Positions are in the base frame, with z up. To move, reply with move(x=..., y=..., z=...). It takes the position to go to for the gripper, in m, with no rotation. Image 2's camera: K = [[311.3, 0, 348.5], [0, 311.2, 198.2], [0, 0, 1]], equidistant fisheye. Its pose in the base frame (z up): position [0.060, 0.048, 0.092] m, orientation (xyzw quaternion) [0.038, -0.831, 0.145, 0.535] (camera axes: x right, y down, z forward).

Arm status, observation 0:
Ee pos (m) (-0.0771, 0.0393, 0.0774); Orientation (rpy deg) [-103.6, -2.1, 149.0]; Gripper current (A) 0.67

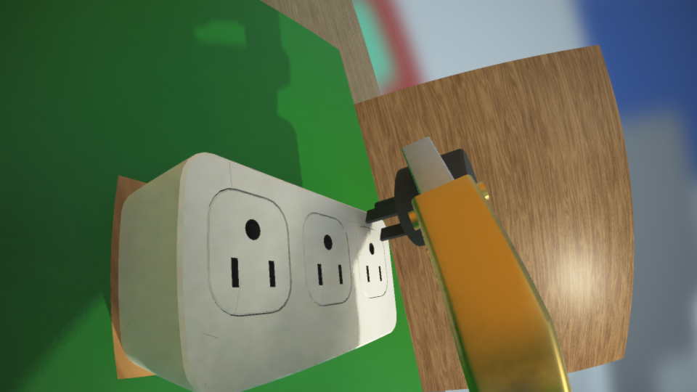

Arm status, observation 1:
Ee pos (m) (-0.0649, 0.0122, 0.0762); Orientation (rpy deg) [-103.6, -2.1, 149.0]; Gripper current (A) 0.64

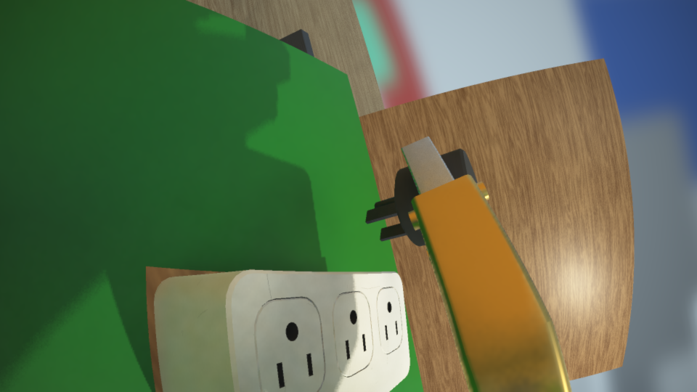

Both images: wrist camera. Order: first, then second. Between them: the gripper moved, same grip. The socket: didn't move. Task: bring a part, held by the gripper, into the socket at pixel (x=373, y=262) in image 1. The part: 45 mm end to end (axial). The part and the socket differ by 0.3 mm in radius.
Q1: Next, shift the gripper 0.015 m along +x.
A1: move(x=-0.0499, y=0.0122, z=0.0762)
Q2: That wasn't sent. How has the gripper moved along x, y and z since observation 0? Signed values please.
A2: (0.0122, -0.0271, -0.0012)
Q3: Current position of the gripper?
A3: (-0.0649, 0.0122, 0.0762)
